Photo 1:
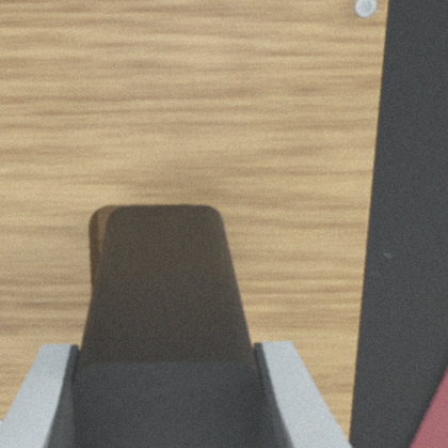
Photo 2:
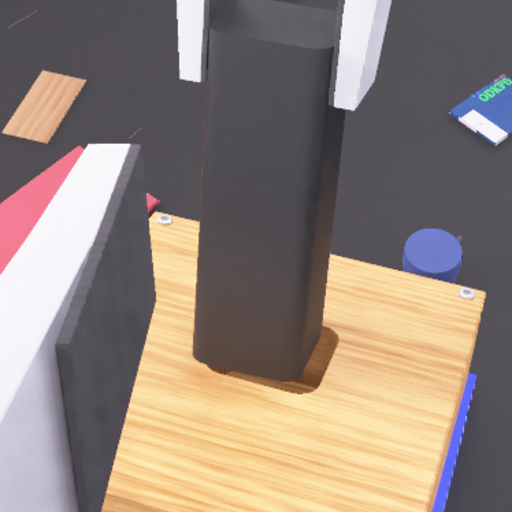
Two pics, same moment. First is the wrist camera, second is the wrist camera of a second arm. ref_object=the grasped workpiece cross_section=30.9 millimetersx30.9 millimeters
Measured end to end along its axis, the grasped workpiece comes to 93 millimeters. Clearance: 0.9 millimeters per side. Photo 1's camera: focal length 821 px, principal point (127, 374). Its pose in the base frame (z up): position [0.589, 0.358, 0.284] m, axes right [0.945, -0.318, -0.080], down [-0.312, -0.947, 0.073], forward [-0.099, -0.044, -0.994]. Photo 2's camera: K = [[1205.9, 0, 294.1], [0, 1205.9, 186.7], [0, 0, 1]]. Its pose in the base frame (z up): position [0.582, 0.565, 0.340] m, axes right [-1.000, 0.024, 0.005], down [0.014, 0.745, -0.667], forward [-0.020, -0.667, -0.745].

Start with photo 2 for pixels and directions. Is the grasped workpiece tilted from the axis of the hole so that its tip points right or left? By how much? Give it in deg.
1° right
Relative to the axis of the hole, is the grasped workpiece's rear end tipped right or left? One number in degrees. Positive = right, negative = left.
-1
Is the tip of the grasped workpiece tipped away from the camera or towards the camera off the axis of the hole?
towards
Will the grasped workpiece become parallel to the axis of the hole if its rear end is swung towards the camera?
yes
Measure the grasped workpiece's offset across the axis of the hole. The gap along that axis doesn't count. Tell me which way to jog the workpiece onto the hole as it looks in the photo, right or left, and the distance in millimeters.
Right, 4.3 millimeters
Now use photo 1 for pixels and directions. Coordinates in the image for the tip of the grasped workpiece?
(164, 261)
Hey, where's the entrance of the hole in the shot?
(149, 264)
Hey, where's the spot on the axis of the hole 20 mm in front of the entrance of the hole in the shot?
(145, 286)
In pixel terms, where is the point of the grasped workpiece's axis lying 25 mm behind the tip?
(165, 295)
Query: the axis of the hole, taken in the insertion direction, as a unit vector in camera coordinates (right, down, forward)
[0.08, -0.40, 0.91]
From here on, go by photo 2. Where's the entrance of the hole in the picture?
(273, 348)
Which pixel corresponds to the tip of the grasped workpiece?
(258, 342)
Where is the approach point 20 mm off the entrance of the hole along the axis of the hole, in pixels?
(280, 289)
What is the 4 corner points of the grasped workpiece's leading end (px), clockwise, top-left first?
(223, 304), (325, 327), (296, 385), (186, 359)
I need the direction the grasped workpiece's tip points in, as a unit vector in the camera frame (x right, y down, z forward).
[-0.08, 0.90, 0.44]
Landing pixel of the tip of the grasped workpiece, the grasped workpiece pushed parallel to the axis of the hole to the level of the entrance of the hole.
(257, 347)
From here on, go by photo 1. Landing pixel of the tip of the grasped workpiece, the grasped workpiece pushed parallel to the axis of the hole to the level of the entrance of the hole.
(165, 260)
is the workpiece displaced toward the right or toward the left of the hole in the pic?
toward the right
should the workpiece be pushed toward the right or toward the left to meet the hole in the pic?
toward the left
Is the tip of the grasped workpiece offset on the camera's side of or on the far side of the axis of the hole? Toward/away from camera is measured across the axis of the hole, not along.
camera's side
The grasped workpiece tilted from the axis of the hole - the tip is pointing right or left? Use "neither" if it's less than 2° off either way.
left
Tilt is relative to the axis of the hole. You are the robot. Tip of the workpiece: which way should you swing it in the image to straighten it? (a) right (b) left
a
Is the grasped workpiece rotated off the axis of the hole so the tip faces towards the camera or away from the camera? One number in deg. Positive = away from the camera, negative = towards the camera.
-3
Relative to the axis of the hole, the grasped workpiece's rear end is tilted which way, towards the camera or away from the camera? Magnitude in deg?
3° away
